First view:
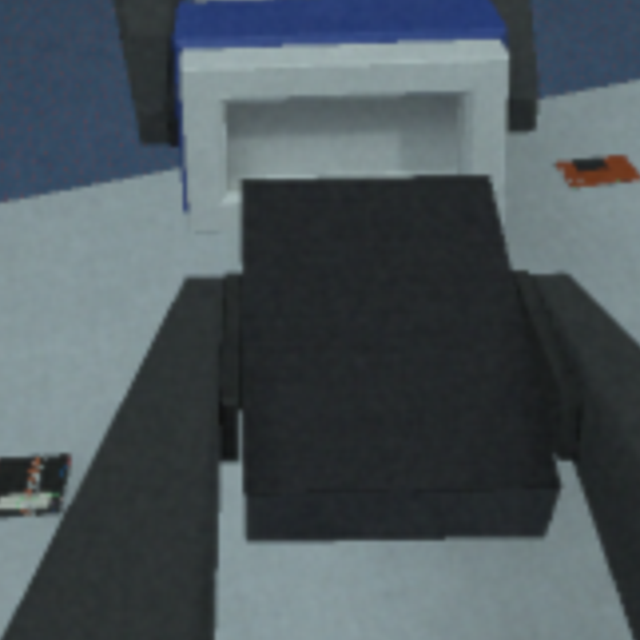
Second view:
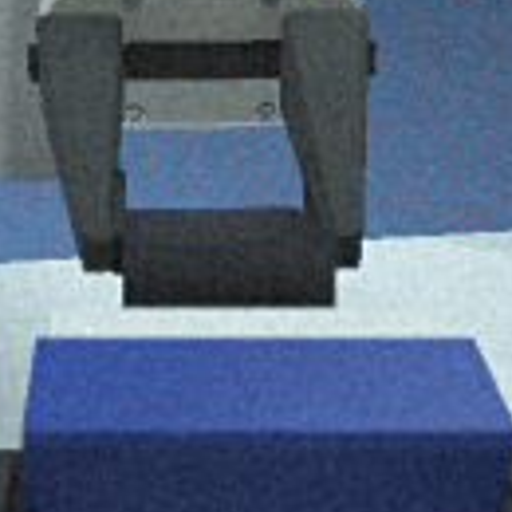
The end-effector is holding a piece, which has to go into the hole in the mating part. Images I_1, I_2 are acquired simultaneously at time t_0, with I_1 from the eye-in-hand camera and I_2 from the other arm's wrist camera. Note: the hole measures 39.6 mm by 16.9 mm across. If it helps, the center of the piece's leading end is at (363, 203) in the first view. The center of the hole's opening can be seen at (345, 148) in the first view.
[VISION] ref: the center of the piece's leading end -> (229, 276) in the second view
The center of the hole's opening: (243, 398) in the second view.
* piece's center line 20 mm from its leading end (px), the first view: (377, 326)
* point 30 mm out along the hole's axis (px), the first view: (364, 246)
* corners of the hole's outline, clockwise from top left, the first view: (223, 105), (466, 97), (463, 189), (227, 197)
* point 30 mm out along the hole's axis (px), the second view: (228, 288)
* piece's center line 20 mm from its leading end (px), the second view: (221, 256)
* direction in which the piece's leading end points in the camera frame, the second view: [-0.01, 0.09, -1.00]
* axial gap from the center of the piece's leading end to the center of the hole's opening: 26.1 mm
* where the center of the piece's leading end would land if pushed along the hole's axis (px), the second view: (242, 372)
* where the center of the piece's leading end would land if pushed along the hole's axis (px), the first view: (346, 123)
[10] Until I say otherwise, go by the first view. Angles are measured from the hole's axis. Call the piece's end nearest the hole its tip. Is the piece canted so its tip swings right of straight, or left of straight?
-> Right
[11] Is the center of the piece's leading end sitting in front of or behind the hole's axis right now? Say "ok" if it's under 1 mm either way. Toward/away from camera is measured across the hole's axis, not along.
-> in front
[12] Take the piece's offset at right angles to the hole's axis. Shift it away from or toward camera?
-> Away
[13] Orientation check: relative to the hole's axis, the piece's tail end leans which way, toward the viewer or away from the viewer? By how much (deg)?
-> 20° away
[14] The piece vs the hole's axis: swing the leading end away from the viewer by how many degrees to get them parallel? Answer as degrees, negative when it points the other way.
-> 20
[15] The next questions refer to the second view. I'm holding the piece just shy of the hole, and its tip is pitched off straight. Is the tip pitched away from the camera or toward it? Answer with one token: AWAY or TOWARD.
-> TOWARD
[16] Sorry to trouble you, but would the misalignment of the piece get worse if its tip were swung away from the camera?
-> No
